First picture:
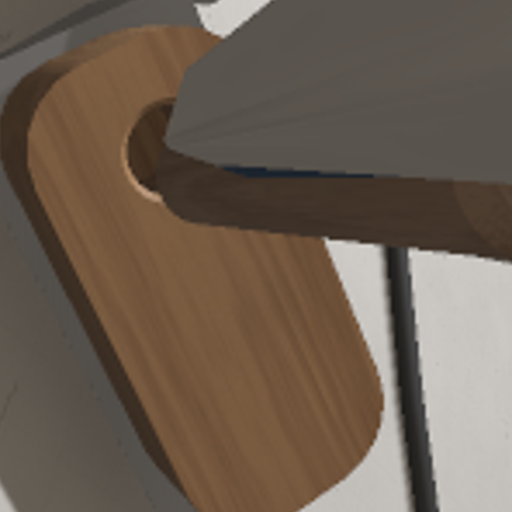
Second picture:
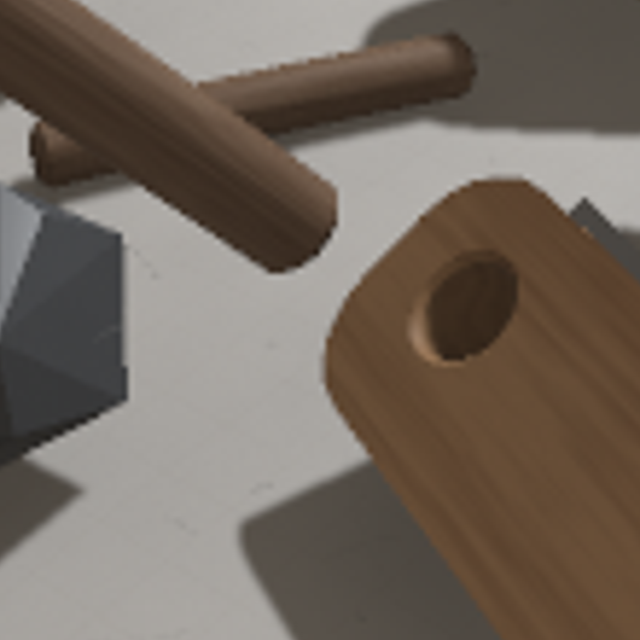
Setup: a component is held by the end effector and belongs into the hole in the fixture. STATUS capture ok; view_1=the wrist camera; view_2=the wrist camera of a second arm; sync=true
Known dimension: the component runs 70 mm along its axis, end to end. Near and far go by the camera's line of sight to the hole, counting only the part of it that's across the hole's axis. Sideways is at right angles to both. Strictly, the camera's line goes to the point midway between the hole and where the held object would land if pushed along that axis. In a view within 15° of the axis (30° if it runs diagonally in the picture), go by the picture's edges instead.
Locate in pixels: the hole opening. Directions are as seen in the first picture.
(173, 150)
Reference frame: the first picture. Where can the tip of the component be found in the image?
(200, 175)
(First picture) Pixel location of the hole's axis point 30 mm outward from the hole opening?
(272, 177)
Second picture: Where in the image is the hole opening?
(463, 306)
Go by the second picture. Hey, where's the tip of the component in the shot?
(310, 235)
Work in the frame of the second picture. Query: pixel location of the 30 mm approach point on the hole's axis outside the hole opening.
(283, 162)
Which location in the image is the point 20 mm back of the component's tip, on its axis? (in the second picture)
(154, 126)
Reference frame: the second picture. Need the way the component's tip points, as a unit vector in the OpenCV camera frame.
[0.66, 0.36, 0.66]
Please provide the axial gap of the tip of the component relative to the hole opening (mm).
21 mm
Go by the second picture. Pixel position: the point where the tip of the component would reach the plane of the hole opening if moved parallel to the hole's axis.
(430, 328)
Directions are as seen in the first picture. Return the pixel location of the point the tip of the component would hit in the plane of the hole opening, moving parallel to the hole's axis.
(141, 157)
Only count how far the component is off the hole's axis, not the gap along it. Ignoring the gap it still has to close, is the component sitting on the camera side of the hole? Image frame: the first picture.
Yes
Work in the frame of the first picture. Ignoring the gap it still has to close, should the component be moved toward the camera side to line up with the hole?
No
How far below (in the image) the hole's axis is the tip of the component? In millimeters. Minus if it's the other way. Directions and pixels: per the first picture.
2
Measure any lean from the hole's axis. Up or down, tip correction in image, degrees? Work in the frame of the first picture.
Up 5°
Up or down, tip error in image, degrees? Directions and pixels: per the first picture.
Down 5°
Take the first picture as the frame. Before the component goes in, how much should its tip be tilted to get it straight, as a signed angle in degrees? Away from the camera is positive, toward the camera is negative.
-9°
